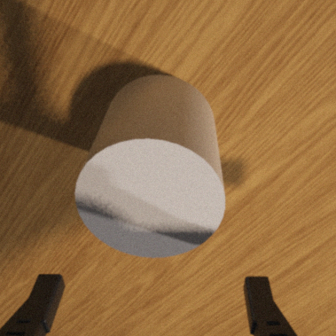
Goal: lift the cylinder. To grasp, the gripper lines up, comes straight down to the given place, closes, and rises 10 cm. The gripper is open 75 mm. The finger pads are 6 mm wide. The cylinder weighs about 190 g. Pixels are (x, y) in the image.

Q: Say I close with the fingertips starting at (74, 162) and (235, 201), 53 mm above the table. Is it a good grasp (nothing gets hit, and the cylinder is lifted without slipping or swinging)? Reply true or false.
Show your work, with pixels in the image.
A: Way in: clear.
The fingers overlap it by 18 mm from their tips.
Width at the pads: 60 mm
Once gripped, the pads press on it head-on.
Weight: about 190 g
Center of mass: (156, 161), 1 mm horizontally from the middle of where it's gripped
The pads can hold that.
Answer: true
